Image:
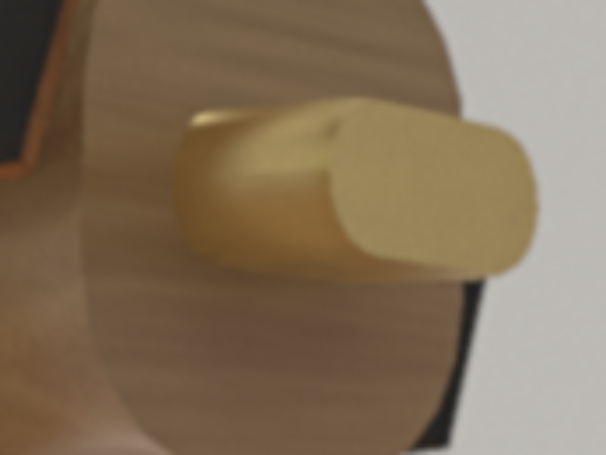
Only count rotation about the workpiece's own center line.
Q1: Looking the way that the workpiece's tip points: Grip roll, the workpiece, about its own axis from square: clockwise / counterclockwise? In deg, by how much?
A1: 20° clockwise
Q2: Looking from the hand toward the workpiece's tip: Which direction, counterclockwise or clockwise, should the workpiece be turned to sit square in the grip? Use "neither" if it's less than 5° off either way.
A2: counterclockwise
